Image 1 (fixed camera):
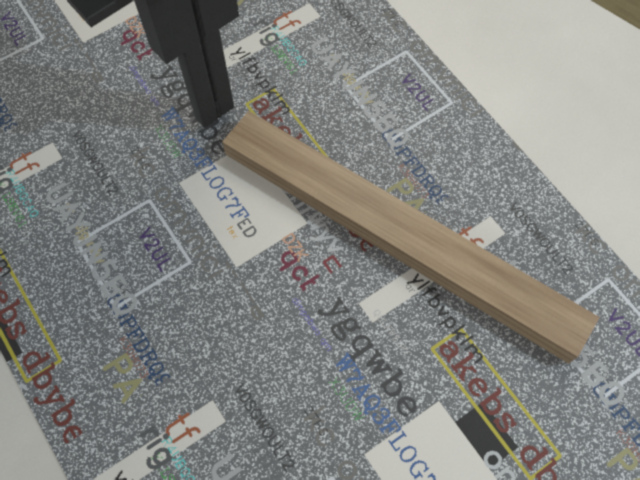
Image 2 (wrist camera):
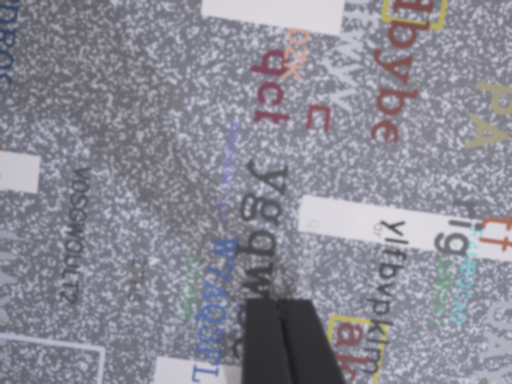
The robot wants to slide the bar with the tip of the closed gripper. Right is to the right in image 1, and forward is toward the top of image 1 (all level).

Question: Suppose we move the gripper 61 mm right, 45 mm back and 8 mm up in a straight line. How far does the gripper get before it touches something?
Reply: About 12 mm
